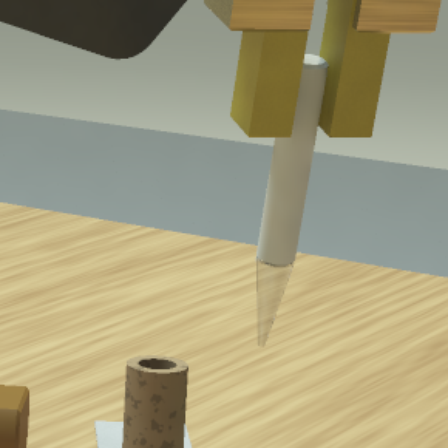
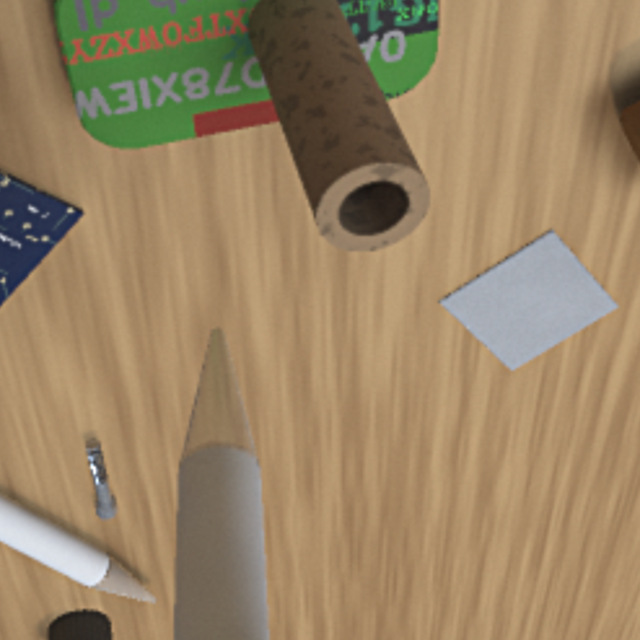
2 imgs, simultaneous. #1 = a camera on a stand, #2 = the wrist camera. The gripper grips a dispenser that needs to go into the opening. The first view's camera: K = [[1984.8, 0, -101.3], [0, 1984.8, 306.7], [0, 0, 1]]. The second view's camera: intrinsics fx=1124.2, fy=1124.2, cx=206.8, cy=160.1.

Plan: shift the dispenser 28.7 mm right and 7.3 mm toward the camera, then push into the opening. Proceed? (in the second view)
Not yet. Tilt the dispenser's tail end 7° right and 9° away from the camera, pivoting on its tip. Then make that move, and push it straight in.
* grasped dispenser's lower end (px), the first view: [261, 345]
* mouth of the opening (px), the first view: [157, 364]
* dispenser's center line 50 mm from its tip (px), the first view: [287, 185]
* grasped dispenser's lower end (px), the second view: [217, 333]
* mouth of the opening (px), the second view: [373, 208]
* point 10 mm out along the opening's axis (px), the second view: [392, 253]
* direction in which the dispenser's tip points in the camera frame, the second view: [0.00, -0.54, 0.84]
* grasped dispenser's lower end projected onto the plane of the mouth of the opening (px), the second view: [208, 295]
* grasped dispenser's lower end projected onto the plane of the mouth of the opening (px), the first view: [259, 371]
